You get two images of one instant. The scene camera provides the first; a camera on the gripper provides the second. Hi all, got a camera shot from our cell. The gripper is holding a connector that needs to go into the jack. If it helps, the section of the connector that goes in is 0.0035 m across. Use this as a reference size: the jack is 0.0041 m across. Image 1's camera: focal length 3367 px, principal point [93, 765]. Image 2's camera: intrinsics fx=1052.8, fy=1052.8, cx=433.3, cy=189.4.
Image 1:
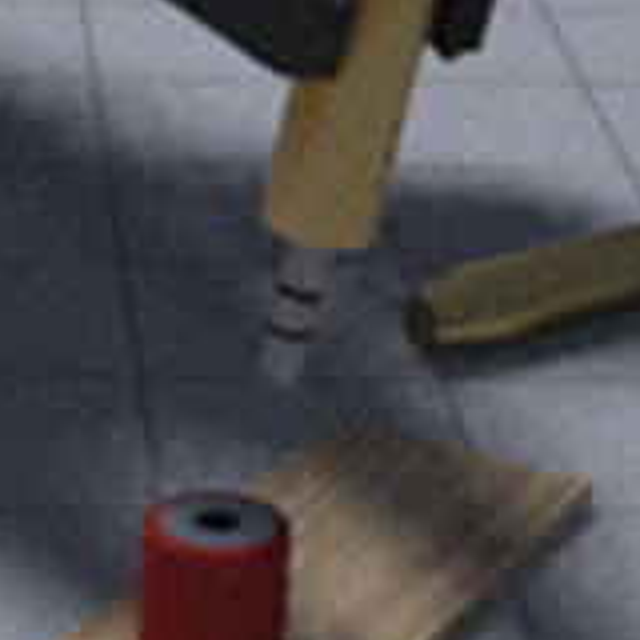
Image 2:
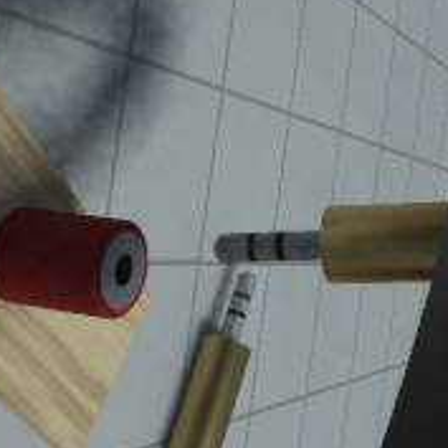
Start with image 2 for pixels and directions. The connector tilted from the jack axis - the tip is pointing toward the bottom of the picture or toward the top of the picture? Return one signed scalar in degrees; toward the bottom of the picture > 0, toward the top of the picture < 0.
9
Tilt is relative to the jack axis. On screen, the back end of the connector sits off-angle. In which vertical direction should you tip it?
Down
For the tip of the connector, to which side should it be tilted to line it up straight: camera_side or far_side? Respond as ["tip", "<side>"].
["tip", "far_side"]
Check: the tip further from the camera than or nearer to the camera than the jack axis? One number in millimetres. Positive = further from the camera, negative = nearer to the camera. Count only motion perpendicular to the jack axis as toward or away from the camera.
-0.9
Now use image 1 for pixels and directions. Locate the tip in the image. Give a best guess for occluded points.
[278, 377]
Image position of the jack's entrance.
[217, 521]
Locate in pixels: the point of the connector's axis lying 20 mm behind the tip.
[335, 152]
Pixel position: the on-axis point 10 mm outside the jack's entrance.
[223, 409]
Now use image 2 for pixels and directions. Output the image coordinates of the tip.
[217, 248]
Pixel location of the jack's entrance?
[123, 270]
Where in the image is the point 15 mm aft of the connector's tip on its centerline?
[338, 244]
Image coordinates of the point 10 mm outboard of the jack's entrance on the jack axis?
[195, 281]
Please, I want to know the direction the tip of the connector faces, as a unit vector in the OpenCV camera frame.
[-0.99, 0.04, 0.16]
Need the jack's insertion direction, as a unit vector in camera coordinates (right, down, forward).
[-0.96, -0.11, 0.26]
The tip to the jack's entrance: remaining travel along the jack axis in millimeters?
12.6 mm
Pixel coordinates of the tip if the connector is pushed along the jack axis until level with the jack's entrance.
[125, 235]
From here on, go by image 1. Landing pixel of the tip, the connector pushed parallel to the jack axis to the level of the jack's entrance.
[269, 518]
